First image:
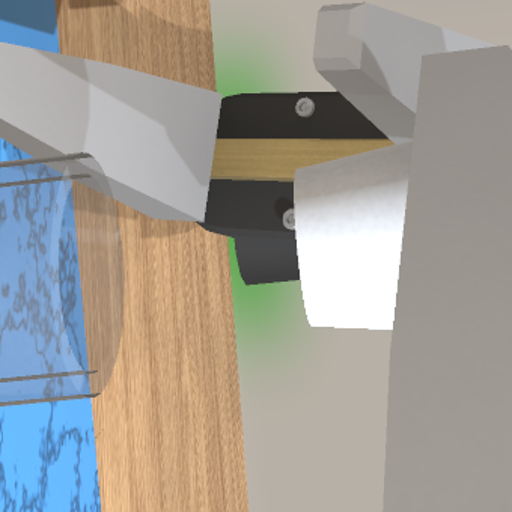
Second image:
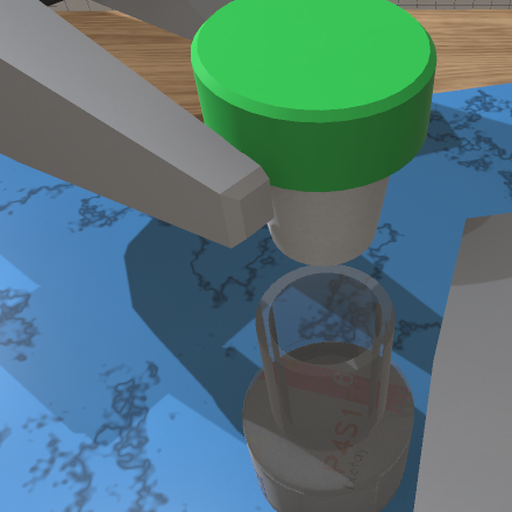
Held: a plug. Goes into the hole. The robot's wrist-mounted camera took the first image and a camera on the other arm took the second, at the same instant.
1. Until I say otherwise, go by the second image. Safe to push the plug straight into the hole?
Yes. It's lined up and straight, so guide it straight in.
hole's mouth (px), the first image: [91, 270]
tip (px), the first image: [304, 245]
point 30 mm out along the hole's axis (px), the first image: [329, 245]
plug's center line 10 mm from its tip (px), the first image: [385, 237]
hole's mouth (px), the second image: [326, 316]
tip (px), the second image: [323, 226]
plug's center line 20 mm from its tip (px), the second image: [319, 134]
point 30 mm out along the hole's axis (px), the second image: [322, 214]
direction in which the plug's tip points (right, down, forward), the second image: [-0.07, 0.62, 0.78]
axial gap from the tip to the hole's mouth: 26.9 mm
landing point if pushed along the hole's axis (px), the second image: [326, 315]
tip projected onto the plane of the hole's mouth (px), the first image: [90, 268]

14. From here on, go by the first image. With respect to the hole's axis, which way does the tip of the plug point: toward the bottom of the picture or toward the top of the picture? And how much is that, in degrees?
0°
